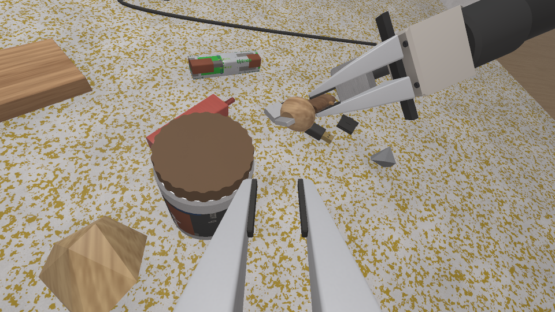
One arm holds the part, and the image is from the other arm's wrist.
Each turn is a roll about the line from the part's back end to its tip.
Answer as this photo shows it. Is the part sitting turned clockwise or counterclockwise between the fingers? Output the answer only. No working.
clockwise
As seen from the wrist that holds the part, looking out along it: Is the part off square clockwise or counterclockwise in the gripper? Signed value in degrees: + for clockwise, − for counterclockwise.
-18
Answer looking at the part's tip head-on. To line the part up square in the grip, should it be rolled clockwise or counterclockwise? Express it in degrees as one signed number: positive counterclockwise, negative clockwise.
18
